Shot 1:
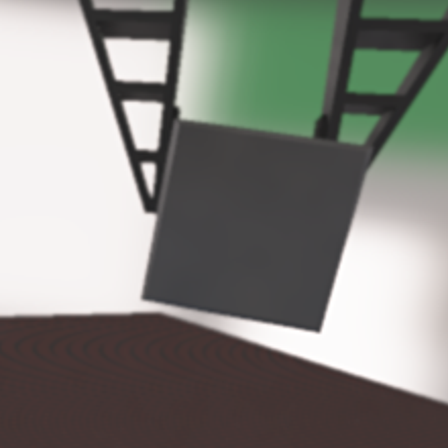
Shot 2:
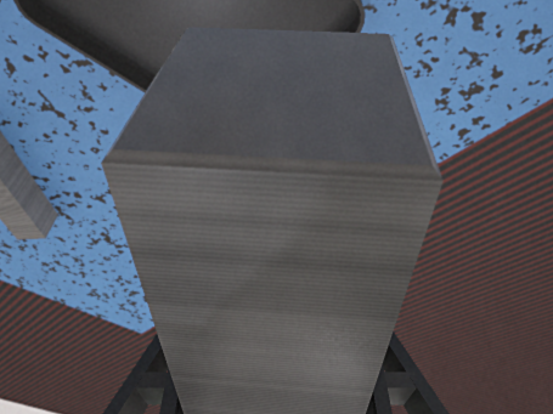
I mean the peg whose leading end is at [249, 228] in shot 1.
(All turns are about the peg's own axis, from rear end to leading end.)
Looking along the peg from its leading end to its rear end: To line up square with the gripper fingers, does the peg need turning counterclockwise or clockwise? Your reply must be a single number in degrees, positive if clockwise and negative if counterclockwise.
-4
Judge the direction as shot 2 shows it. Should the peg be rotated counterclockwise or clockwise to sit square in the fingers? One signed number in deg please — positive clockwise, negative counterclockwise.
-4
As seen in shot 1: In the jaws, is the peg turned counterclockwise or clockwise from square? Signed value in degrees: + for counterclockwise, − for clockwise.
-4
